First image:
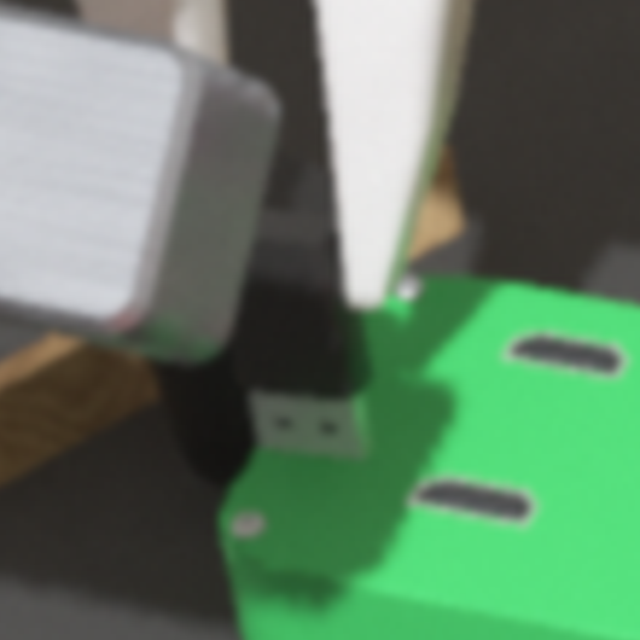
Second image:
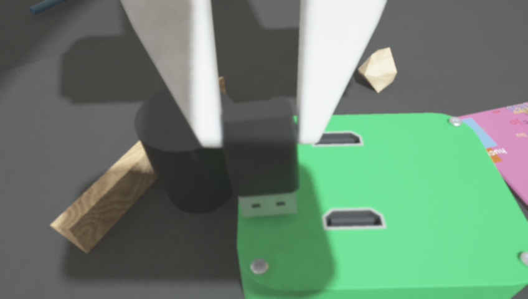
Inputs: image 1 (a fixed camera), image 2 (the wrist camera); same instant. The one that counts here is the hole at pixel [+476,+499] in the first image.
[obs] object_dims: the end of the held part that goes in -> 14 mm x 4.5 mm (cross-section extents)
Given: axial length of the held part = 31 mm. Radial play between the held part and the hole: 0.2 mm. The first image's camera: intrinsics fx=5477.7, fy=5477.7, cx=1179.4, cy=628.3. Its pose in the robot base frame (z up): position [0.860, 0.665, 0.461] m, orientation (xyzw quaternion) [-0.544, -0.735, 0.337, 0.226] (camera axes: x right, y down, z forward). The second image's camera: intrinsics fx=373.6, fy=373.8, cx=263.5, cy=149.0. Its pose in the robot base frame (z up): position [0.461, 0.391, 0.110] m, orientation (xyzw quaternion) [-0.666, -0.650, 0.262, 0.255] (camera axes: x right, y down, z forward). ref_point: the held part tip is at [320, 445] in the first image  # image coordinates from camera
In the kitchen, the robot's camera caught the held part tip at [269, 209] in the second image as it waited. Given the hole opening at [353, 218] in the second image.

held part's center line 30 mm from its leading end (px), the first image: [279, 235]
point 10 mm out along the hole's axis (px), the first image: [466, 436]
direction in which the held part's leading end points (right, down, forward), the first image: [0.08, 0.82, 0.56]
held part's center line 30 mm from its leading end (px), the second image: [256, 115]
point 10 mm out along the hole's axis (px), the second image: [359, 195]
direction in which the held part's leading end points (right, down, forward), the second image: [0.10, 0.76, 0.65]
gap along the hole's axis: 2 mm
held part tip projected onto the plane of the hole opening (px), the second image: [269, 213]
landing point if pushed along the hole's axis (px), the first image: [322, 456]
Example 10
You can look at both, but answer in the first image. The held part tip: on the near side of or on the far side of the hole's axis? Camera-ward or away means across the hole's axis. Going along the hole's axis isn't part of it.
far side
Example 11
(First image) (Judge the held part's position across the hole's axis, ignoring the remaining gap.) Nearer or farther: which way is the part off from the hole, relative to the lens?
Farther
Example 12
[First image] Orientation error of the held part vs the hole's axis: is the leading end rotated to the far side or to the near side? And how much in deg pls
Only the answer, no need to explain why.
near side, 8°
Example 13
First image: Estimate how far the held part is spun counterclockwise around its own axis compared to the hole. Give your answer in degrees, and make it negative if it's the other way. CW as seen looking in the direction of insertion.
1
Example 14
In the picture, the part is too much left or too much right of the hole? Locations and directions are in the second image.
Too much left
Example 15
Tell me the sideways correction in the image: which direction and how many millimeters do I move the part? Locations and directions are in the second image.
Right, 22 mm
